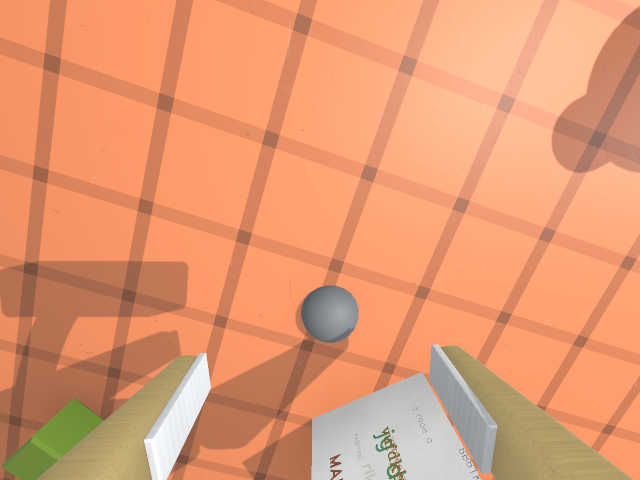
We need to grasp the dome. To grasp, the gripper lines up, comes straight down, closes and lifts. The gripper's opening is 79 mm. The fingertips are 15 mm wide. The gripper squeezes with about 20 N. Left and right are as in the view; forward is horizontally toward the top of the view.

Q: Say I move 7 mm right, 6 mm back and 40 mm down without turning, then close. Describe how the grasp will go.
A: It slips out of the fingers as they lift.

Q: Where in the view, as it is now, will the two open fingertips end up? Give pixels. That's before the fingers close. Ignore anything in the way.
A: (254, 325) and (410, 319)

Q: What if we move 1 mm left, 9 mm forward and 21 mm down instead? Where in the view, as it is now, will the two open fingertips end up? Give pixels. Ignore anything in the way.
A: (223, 317) and (409, 310)

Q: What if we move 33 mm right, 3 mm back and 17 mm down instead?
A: (302, 347) and (488, 340)

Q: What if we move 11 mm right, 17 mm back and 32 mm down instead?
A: (260, 353) and (422, 347)

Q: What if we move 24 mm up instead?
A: (177, 429) and (464, 418)
